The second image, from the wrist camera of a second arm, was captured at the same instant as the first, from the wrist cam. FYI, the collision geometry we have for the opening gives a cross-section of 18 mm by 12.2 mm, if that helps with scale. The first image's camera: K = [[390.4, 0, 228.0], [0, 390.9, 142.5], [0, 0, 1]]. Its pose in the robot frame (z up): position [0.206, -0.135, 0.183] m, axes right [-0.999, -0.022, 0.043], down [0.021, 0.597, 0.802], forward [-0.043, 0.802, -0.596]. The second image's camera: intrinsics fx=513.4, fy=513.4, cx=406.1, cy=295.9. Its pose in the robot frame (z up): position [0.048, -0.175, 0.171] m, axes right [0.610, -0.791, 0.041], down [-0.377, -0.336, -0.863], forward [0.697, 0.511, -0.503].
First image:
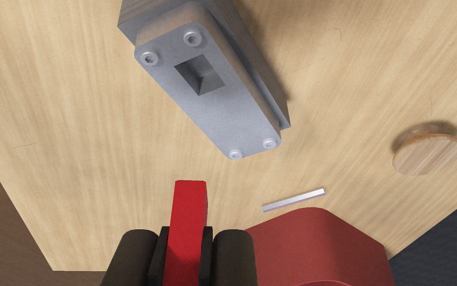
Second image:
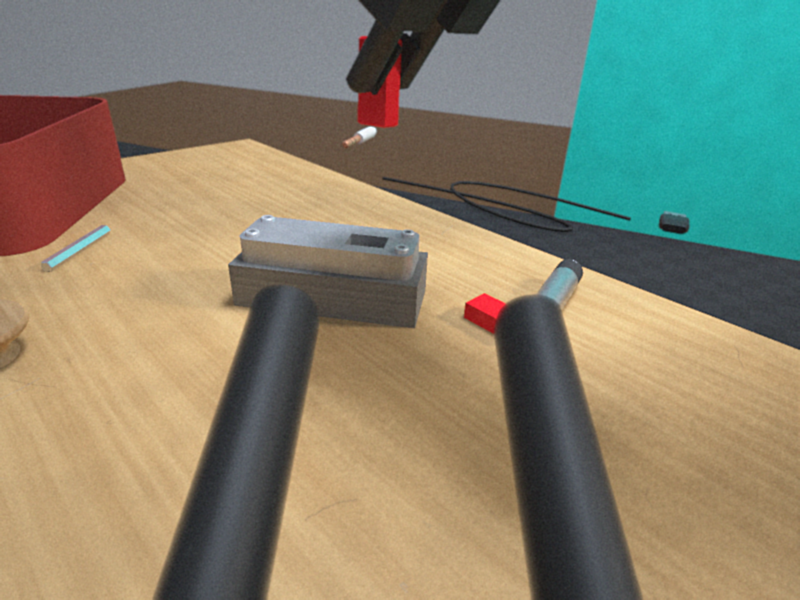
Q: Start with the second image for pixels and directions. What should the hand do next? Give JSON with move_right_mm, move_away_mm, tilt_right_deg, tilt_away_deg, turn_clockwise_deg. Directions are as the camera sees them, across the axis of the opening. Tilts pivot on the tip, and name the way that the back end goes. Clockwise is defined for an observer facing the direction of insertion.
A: {"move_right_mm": -4.1, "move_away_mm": 0.7, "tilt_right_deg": -1, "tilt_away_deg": -5, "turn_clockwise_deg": -27}
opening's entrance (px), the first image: (200, 76)
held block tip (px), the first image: (192, 190)
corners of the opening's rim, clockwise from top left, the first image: (173, 66), (202, 53), (225, 85), (198, 96)
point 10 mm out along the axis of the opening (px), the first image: (200, 95)
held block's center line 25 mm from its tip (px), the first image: (184, 278)
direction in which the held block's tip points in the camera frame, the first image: [0.03, -0.83, 0.56]
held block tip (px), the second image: (377, 125)
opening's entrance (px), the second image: (367, 240)
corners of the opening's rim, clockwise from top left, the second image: (351, 233), (389, 237), (383, 248), (344, 244)
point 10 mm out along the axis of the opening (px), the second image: (367, 220)
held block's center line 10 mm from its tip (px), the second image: (378, 99)
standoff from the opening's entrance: 51.2 mm
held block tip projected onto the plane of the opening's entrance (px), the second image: (376, 241)
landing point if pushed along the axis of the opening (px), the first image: (194, 68)
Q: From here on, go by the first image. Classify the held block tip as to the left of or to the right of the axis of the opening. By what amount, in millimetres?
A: left, 2.3 mm
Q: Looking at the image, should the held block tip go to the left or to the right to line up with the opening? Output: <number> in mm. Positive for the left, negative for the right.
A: -2.3
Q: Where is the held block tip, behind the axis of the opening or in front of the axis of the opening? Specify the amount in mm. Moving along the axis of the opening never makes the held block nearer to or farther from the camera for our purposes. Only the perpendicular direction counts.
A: in front, 3.5 mm
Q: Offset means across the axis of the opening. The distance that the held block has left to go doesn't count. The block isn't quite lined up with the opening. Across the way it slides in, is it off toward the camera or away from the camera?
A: toward
